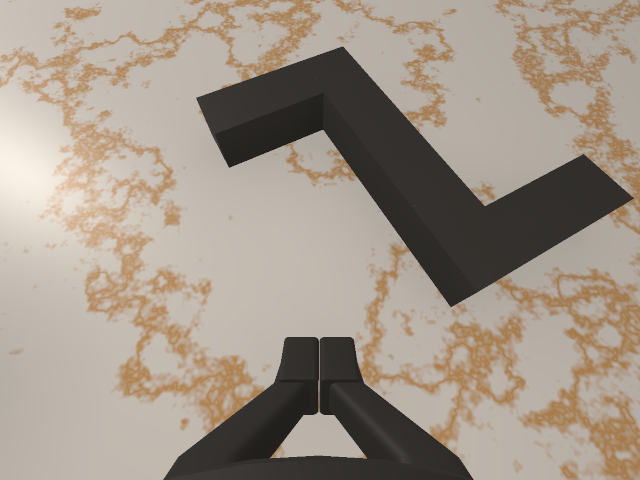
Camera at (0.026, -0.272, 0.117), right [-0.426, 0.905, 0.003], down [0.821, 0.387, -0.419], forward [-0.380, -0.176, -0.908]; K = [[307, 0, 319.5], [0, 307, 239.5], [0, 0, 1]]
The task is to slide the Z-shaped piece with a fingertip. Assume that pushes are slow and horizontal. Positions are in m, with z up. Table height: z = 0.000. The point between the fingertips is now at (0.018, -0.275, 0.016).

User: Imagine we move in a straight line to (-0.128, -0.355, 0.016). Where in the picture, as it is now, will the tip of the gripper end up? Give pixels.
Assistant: (301, 23)

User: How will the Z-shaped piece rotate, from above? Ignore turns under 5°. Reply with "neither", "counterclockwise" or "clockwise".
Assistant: clockwise

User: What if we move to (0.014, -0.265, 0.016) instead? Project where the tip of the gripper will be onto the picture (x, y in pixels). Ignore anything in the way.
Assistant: (353, 354)
